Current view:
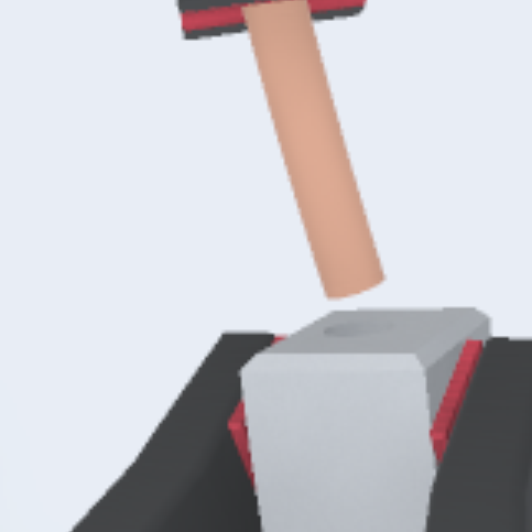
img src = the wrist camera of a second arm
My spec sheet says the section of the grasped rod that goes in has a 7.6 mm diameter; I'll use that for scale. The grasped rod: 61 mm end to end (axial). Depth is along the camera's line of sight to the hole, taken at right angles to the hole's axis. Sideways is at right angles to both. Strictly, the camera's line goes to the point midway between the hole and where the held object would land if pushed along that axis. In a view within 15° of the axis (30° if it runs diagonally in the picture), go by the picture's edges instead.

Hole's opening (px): [359, 328]
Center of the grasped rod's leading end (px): [355, 287]
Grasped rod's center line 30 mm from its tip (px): [284, 42]
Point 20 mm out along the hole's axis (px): [345, 160]
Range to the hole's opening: 16.1 cm
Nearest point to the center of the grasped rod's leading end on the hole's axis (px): [355, 287]
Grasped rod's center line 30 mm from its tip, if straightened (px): [339, 32]
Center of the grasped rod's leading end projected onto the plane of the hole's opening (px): [359, 327]
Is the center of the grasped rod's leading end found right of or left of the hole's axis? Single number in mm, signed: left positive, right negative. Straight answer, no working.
0.0
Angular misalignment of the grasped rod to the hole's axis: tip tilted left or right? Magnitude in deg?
Right, 12.6°
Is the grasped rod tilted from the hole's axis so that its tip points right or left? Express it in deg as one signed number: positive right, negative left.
12.6
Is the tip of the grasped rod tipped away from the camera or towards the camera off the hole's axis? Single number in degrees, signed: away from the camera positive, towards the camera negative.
3.6
